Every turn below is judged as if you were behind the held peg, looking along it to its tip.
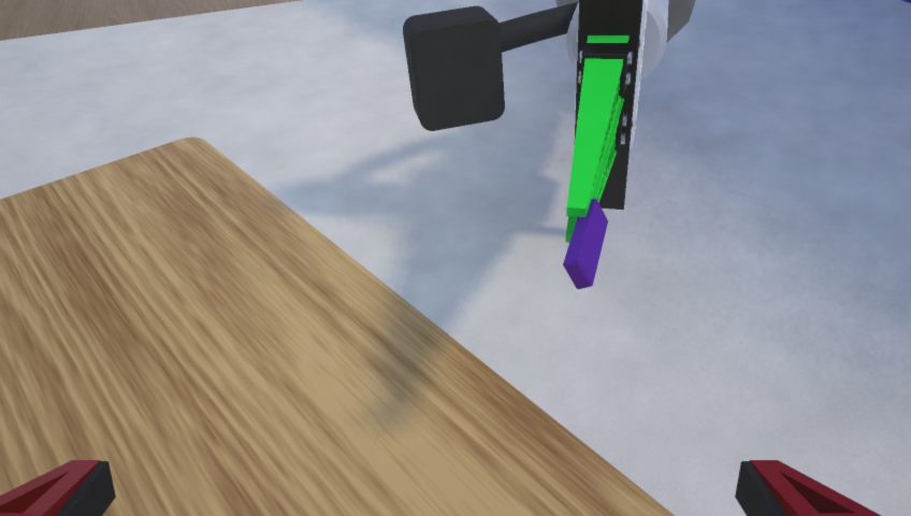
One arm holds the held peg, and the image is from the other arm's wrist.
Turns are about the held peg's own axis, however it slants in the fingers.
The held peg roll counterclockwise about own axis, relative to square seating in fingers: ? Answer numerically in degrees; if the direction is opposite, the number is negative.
-27

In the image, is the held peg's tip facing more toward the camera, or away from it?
Toward
